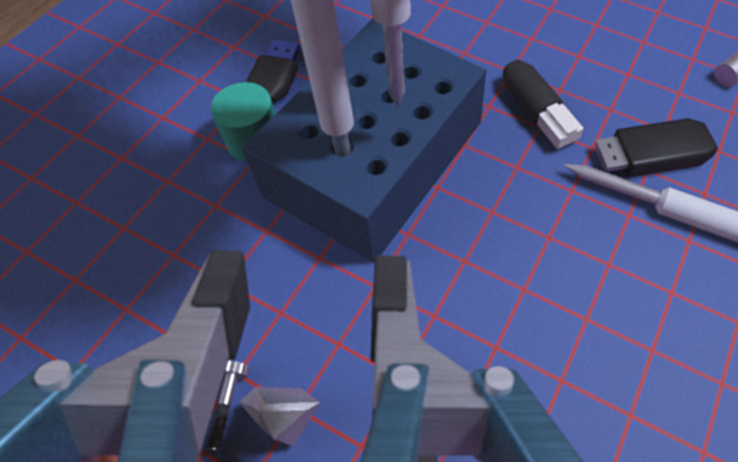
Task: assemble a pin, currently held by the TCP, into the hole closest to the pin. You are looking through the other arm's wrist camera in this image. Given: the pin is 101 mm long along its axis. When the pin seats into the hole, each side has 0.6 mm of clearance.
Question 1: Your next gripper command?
It's lined up and straight, so push it straight in.

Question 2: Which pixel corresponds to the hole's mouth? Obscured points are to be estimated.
[399, 137]

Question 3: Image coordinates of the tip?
[397, 106]

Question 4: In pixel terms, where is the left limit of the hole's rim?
[390, 138]

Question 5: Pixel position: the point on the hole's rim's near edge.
[400, 144]

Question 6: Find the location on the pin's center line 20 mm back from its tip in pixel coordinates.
[394, 63]

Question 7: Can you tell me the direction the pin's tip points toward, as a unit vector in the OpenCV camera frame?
[-0.02, 0.56, 0.83]

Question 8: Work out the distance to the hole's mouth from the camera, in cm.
22.0 cm

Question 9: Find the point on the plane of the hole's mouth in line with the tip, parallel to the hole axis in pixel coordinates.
[399, 137]

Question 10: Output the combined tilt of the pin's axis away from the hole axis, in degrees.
0
